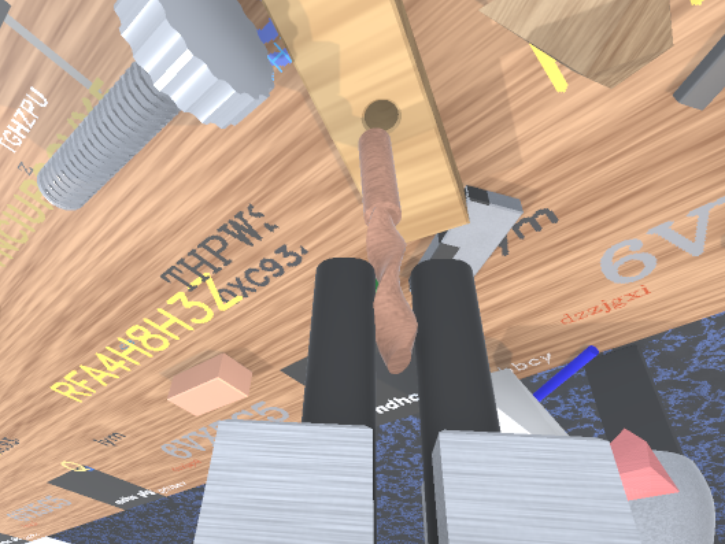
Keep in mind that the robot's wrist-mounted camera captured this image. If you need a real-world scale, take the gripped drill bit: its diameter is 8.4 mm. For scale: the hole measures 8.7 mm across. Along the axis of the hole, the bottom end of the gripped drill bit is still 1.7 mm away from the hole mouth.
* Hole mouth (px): [381, 117]
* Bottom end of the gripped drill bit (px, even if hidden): [374, 141]
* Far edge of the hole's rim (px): [381, 133]
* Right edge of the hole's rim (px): [398, 116]
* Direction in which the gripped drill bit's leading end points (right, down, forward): [0.03, -0.79, 0.62]
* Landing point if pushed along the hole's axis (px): [374, 137]
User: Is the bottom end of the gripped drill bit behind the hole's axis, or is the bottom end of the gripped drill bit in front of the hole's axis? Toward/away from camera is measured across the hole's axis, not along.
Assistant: Behind
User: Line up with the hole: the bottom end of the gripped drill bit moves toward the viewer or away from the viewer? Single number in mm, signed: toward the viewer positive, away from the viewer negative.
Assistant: 5.5
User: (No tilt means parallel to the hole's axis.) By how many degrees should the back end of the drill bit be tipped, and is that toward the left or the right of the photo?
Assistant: 3°, toward the left.
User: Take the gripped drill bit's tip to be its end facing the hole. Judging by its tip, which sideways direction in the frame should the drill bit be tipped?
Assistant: Right
